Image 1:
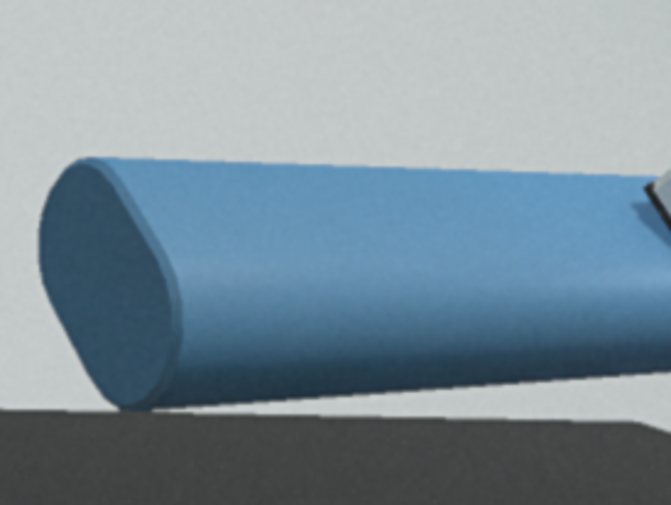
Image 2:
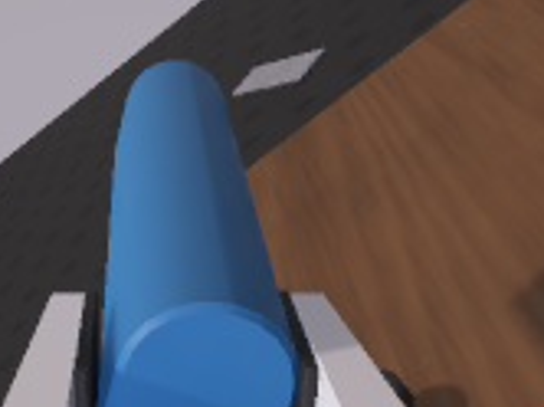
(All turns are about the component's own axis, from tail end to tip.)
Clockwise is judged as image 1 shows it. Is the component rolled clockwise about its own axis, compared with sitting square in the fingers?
No
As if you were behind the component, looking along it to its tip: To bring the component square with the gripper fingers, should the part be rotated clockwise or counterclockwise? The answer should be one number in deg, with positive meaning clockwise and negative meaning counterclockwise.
-13
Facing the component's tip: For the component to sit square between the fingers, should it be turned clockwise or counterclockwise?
Clockwise
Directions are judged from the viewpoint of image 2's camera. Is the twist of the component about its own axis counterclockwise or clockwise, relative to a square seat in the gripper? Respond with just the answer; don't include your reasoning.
Clockwise
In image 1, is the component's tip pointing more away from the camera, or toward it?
Toward
